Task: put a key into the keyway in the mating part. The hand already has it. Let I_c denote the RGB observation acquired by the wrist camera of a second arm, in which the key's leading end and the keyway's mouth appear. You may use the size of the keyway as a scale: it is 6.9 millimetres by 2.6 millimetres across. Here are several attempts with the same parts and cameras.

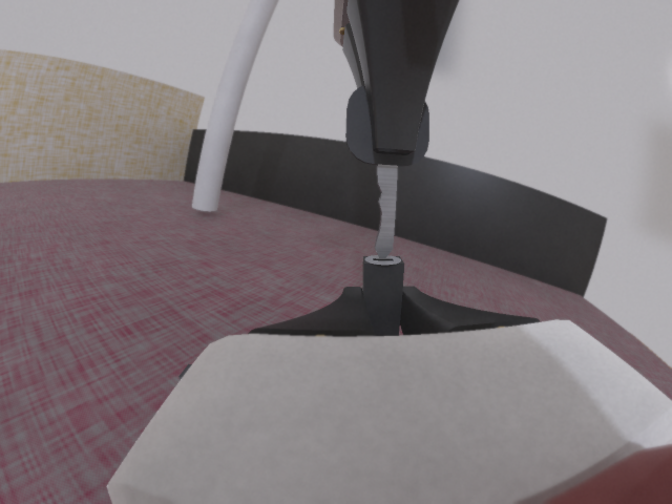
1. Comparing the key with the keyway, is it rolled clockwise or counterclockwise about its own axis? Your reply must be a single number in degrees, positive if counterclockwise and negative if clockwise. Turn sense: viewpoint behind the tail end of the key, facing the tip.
4
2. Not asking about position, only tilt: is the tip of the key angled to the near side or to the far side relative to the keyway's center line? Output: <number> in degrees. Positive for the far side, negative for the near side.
-1
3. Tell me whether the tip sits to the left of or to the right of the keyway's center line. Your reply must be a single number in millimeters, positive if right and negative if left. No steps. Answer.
0
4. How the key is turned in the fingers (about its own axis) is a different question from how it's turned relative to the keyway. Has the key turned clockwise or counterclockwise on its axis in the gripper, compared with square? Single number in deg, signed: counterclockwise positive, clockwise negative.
0

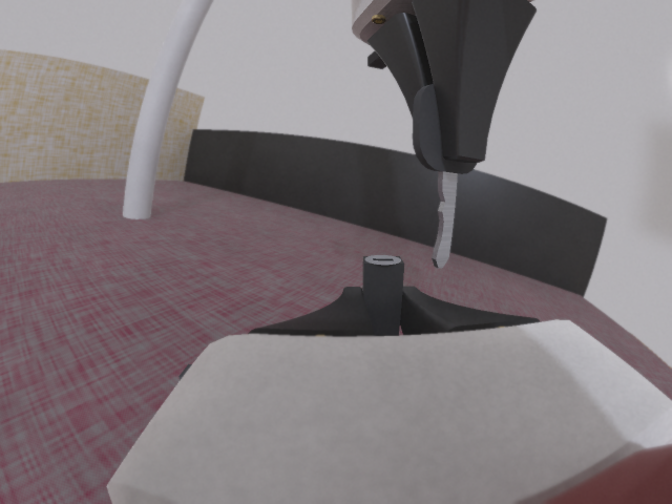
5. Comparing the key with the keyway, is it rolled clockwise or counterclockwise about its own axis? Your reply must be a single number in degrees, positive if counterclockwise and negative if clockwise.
26
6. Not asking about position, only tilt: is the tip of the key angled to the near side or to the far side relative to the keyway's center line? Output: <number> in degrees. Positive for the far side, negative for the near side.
1
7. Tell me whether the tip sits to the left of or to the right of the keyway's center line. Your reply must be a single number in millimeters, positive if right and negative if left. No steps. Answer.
18
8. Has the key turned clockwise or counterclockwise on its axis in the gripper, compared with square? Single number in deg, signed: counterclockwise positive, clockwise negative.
4

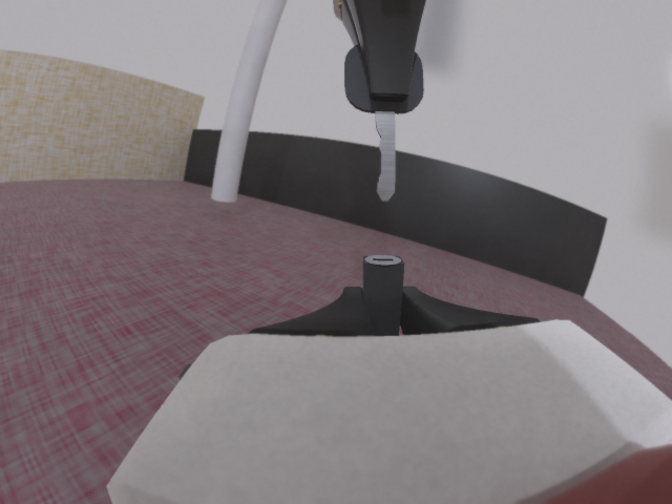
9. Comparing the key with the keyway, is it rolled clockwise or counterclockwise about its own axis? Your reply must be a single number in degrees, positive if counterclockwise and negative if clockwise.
0
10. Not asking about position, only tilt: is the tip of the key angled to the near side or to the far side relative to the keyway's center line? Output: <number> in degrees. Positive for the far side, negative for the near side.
0
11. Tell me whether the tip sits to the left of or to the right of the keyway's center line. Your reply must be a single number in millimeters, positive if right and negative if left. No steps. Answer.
0
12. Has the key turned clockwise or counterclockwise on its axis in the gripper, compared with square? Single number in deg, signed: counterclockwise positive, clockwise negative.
0

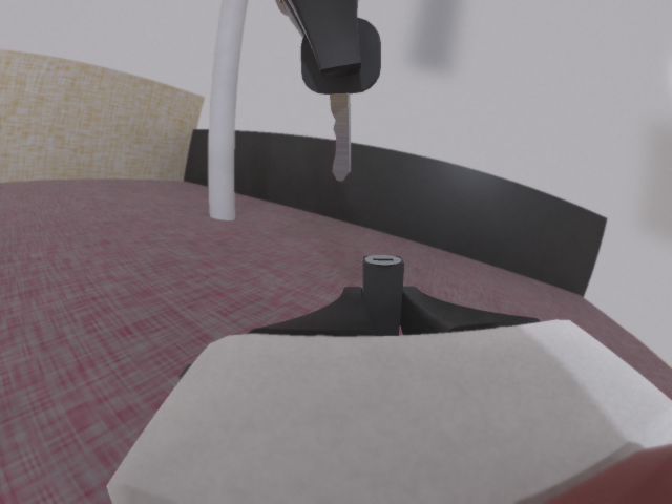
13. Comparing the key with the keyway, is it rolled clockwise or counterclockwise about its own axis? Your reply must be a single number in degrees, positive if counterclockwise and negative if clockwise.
-19
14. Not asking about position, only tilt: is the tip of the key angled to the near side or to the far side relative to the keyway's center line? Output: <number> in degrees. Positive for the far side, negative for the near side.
14
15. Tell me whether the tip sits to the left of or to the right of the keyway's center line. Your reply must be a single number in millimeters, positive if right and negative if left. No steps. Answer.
-15
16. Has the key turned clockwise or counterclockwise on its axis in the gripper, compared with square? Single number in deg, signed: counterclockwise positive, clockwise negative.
-19

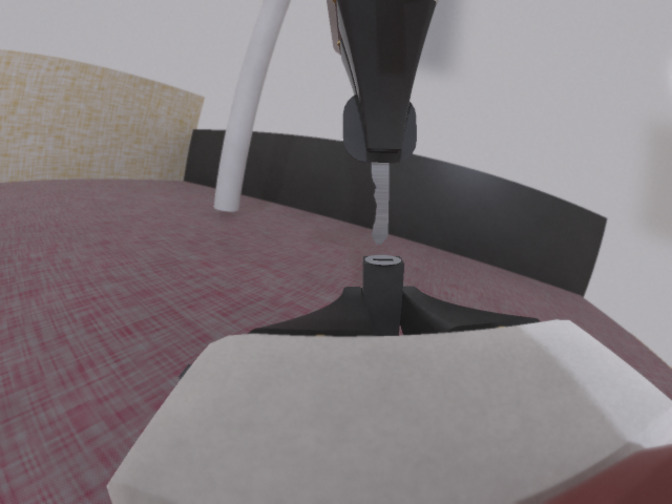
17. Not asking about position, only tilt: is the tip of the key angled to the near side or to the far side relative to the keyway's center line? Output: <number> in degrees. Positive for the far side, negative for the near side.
0
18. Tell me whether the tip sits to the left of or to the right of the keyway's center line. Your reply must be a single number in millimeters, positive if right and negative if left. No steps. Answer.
-2

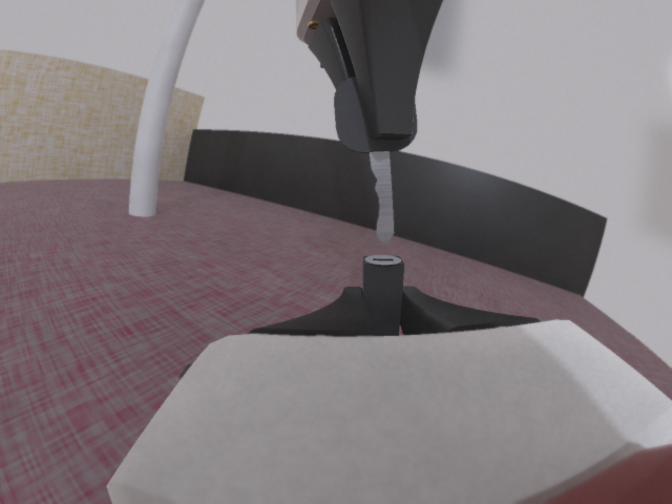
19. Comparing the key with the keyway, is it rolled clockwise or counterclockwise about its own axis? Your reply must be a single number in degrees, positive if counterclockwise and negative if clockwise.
0
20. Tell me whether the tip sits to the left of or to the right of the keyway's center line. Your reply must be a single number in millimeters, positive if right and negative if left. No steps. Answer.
0
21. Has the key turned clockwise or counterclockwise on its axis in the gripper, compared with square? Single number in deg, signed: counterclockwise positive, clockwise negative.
-21

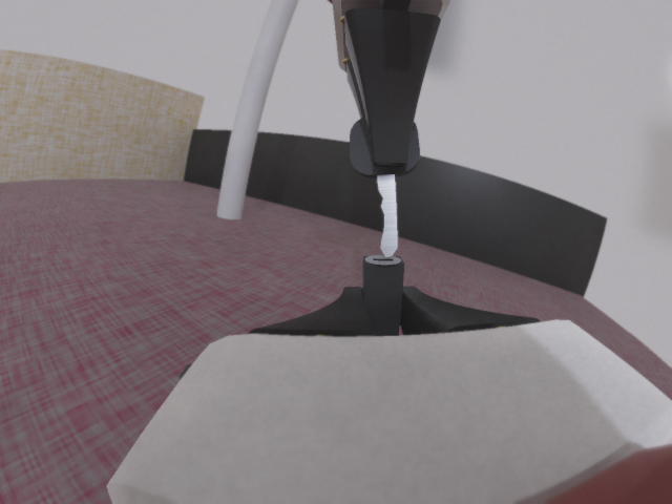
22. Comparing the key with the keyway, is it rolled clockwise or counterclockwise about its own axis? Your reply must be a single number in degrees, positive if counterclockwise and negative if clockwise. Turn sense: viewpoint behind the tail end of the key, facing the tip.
-13
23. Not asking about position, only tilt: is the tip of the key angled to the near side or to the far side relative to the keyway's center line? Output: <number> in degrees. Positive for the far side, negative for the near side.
-20
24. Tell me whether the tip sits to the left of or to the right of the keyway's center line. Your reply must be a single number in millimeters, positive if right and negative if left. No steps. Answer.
2
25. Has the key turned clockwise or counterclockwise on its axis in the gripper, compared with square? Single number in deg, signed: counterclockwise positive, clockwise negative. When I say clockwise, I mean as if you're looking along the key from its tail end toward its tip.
-13

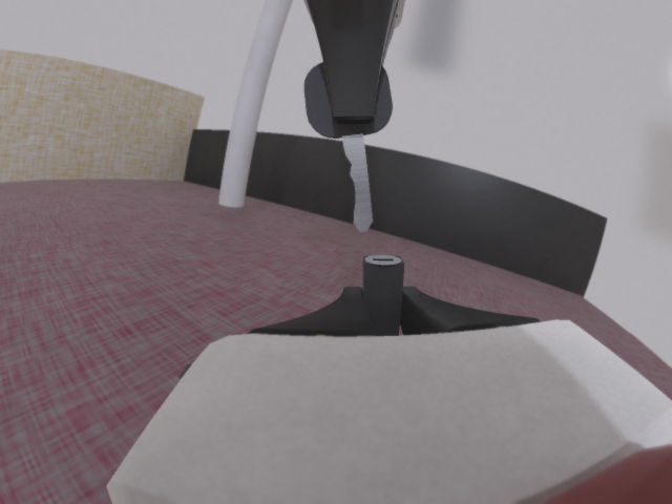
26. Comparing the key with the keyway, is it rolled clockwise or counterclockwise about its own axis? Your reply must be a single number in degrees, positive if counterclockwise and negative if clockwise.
-3
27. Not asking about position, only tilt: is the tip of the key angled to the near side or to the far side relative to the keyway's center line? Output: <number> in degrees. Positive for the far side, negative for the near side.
-1
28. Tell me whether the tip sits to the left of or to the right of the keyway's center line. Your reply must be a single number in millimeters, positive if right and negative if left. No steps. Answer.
-7
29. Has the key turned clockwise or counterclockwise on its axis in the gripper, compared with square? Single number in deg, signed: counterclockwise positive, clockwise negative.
0
